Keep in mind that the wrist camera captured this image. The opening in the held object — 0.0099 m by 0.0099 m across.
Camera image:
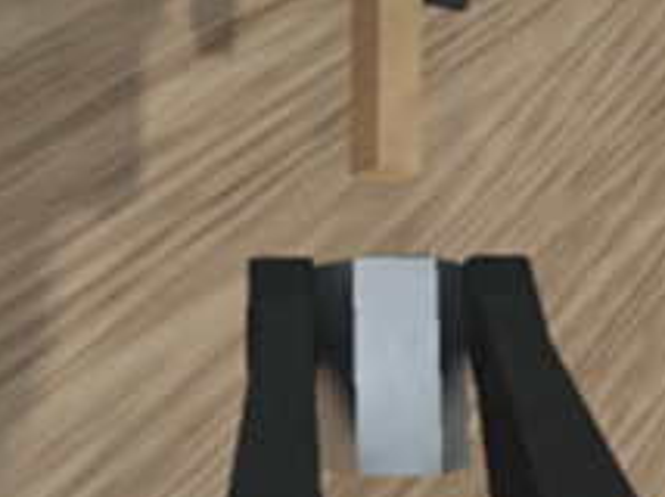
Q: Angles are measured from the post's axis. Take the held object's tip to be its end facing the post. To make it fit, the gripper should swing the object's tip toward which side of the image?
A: Right

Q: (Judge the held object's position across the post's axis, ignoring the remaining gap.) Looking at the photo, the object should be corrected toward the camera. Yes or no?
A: No

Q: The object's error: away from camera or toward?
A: Toward the camera.
